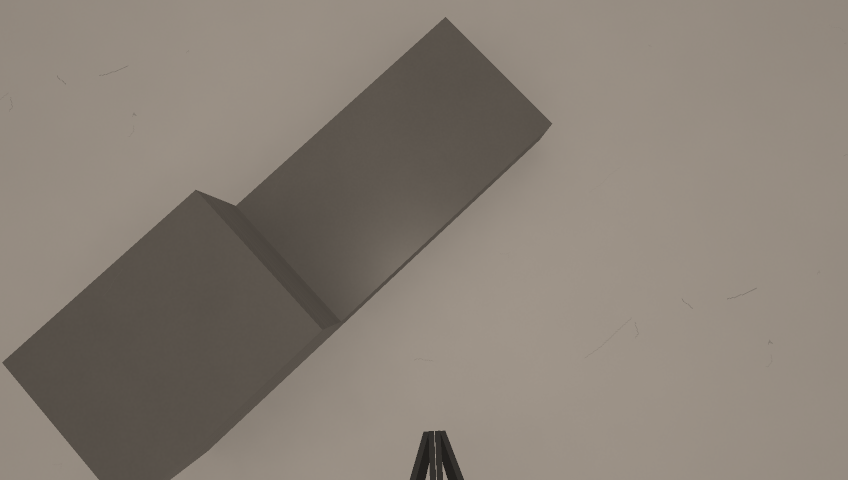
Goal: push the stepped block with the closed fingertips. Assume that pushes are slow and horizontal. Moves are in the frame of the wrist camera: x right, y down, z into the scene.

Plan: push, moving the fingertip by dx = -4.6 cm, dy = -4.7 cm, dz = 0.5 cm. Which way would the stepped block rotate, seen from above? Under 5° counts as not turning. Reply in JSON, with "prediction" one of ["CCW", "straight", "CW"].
{"prediction": "straight"}
